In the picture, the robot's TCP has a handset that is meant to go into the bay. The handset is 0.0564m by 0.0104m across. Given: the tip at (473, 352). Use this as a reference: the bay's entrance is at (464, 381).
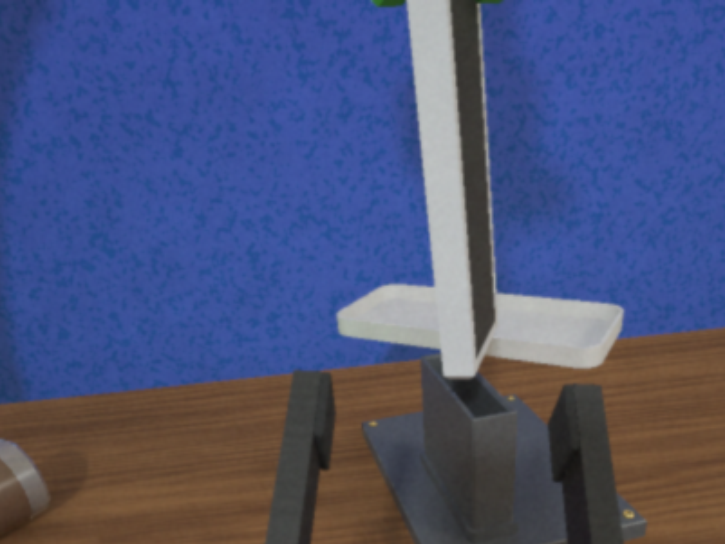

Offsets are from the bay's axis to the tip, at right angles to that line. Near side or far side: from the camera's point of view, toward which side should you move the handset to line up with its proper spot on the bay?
Far side
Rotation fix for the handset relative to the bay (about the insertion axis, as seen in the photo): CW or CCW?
CCW
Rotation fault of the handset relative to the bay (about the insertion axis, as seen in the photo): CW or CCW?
CW
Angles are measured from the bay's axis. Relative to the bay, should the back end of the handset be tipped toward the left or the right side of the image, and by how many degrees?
Toward the right side, 4.0 degrees
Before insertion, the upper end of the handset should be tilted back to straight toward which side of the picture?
Right
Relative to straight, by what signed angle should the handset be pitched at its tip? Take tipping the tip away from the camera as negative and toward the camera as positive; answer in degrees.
-4.0°
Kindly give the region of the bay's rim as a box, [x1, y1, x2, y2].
[426, 352, 509, 416]
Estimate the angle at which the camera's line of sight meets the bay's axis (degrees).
64.9°
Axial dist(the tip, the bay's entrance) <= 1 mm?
no
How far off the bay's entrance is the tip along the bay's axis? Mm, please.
16 mm
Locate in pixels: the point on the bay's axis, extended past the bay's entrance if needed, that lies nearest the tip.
(463, 342)
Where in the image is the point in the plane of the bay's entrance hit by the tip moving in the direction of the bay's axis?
(473, 391)
